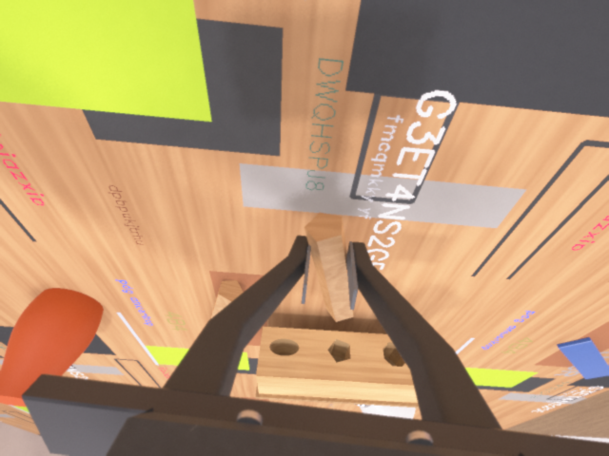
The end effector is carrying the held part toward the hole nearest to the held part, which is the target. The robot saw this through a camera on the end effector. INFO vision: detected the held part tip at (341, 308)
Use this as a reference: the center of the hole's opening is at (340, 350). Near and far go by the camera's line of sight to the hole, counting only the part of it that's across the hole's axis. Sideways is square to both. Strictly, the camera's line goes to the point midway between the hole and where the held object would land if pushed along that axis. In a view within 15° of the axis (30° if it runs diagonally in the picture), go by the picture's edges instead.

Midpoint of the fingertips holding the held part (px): (329, 247)
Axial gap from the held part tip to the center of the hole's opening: 0.0564 m
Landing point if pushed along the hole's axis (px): (329, 347)
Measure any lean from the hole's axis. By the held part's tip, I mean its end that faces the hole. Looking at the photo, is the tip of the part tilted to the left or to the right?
To the right.
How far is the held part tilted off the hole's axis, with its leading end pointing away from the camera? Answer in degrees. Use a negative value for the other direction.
5
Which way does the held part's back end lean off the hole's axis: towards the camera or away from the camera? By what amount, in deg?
5° towards
